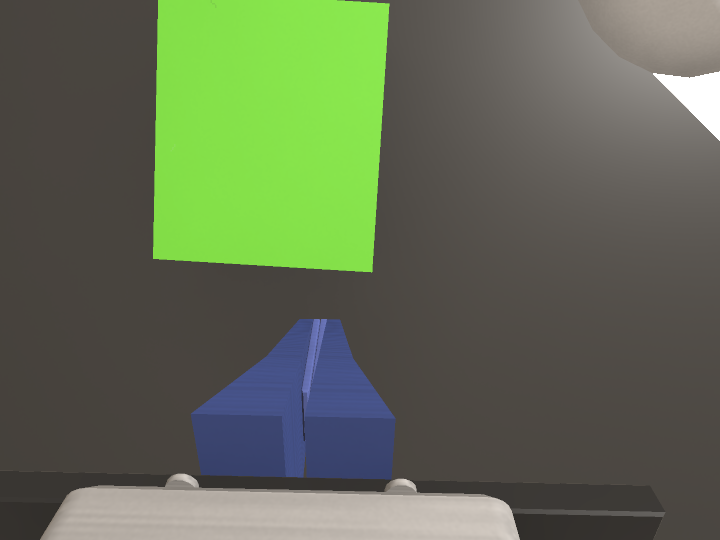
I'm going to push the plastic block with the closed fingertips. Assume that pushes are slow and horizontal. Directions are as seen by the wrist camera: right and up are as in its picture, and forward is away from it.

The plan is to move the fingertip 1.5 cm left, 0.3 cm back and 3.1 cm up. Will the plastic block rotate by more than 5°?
Yes.

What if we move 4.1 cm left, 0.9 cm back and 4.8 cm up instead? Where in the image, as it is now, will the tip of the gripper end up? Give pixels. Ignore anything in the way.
[150, 147]
